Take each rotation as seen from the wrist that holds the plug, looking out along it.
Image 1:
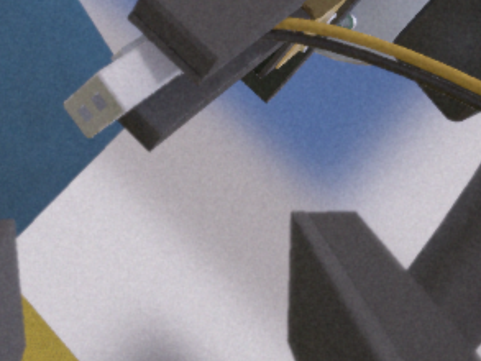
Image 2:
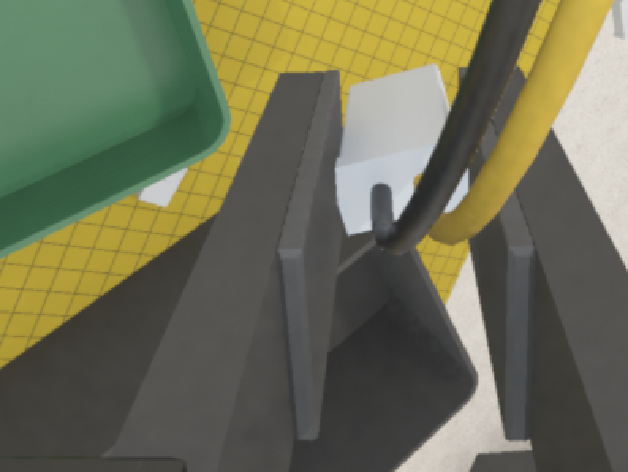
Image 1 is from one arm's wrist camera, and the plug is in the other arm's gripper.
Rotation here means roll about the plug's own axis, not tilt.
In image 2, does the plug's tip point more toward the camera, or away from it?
Away

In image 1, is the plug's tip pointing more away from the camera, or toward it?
Toward

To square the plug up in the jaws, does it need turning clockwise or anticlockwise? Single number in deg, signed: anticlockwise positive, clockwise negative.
-14
